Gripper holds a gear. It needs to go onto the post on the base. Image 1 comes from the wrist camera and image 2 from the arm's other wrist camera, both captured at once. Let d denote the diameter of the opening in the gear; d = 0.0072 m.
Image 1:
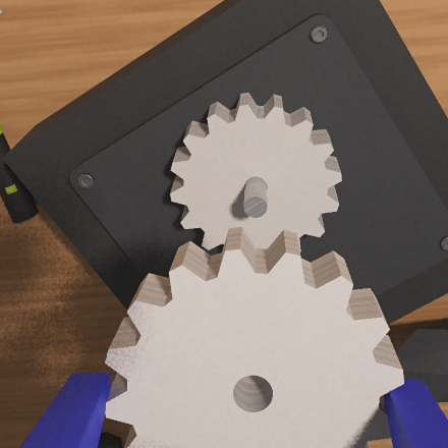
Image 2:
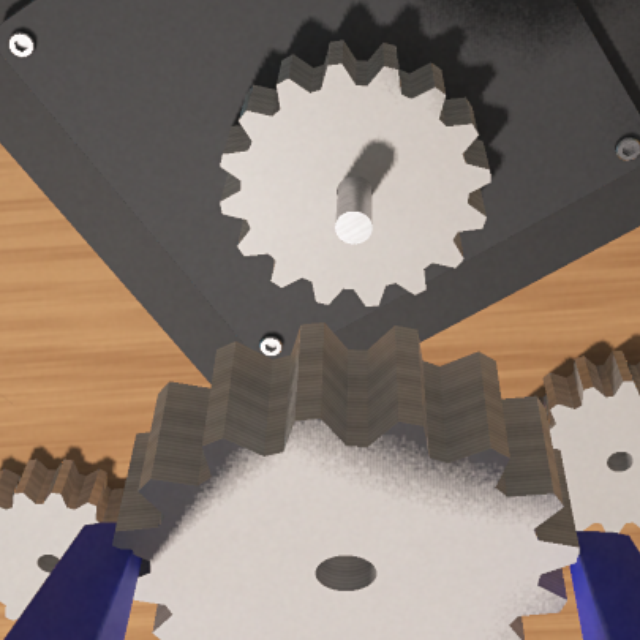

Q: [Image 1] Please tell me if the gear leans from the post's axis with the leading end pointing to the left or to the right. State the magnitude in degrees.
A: 0 deg
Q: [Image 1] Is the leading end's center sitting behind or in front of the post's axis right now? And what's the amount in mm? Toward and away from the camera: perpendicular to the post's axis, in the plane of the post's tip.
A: 1.4 mm behind
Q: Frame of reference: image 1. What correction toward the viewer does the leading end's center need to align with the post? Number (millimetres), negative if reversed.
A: 1.4
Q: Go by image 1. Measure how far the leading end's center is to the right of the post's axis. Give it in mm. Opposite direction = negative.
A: -0.1
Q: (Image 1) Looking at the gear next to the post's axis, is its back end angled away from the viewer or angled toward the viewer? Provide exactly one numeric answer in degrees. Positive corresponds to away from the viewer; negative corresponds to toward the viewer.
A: -10
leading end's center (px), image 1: (253, 357)
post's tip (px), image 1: (255, 207)
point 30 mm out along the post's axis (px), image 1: (255, 258)
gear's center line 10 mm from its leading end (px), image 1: (253, 383)
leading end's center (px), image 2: (347, 475)
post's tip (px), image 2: (353, 227)
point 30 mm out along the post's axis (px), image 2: (351, 318)
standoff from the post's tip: 67.5 mm
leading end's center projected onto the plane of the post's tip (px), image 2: (354, 221)
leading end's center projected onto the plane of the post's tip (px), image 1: (255, 211)
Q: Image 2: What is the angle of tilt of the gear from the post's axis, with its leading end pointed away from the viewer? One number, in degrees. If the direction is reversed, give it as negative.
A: -10
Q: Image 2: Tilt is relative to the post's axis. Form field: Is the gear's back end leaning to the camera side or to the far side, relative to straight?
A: The back end leans 10° to the far side.
